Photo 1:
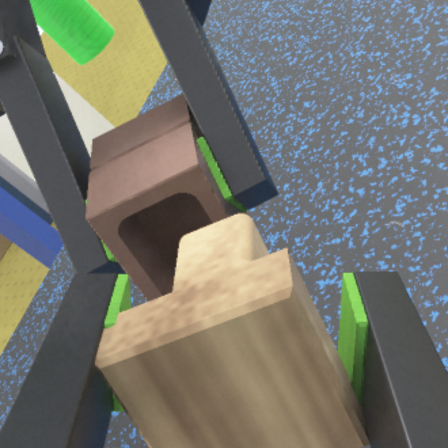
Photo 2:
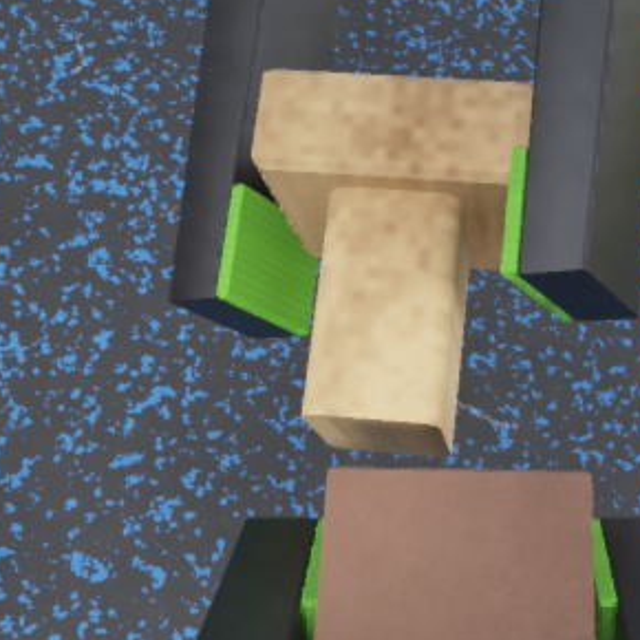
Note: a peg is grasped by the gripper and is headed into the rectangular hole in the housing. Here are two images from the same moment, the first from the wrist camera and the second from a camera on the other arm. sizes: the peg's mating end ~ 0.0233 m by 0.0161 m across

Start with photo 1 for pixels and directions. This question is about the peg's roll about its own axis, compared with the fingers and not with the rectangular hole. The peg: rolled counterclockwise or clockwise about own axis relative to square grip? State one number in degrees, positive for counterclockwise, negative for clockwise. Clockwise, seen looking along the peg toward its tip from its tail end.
24
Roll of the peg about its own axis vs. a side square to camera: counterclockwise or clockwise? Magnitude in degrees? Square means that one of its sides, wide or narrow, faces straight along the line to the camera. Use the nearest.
Counterclockwise, 24°
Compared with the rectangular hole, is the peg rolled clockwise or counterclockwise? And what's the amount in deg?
Clockwise, 1°
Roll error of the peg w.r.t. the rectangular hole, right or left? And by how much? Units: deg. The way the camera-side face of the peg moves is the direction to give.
Right, 1°
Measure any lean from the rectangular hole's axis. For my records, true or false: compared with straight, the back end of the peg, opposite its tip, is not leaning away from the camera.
True
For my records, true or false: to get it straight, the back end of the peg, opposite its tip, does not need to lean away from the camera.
False
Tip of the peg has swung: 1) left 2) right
2
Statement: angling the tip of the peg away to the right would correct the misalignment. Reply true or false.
false
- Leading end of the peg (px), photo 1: [234, 269]
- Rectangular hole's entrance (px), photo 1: [179, 248]
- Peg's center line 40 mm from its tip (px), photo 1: [235, 405]
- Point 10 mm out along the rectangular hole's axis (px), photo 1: [182, 277]
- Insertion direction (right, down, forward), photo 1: [-0.13, -0.51, 0.85]
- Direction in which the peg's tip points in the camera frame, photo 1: [0.01, -0.40, 0.92]
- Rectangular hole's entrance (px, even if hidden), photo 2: [463, 514]
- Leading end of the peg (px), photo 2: [381, 437]
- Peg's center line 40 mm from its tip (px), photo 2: [414, 138]
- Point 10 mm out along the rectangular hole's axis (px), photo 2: [465, 432]
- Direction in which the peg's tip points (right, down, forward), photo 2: [-0.09, 0.97, -0.24]
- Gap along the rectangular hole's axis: 10.5 mm
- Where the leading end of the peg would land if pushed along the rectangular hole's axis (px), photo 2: [375, 520]
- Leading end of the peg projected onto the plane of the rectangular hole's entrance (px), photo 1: [228, 240]
